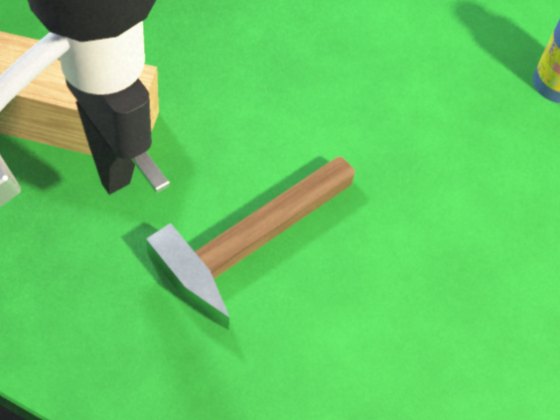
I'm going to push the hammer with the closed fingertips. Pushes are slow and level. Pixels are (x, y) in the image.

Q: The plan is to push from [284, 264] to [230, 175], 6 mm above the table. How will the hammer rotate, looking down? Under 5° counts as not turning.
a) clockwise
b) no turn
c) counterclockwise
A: c
